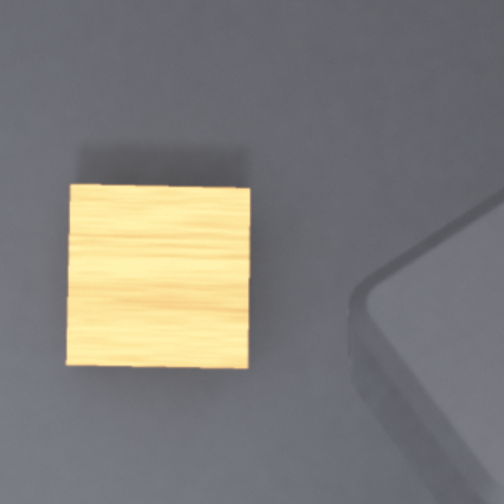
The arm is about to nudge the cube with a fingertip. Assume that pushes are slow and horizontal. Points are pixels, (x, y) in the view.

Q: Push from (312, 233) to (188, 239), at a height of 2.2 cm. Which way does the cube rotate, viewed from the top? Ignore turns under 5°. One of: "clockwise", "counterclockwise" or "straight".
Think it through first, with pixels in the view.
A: In the view, it goes mostly left.
The center of mass is at (154, 280).
The push's line passes above the center of mass.
Pushing left, above the center of mass, turns it counterclockwise.
Answer: counterclockwise
